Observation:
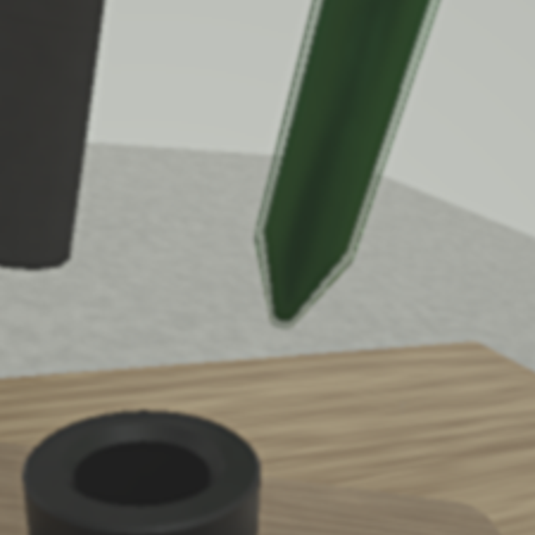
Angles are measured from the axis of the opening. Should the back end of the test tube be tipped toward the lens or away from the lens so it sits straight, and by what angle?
Away from the lens, 11°
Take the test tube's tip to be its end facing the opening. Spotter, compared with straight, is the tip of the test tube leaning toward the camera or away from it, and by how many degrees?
Away from the camera, 11°
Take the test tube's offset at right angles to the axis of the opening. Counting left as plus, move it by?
14 mm
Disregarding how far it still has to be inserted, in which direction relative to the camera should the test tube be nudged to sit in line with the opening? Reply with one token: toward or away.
toward
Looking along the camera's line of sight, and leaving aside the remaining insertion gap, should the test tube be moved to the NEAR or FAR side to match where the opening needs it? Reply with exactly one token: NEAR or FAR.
NEAR
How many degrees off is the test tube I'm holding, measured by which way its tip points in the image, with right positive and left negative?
-10°
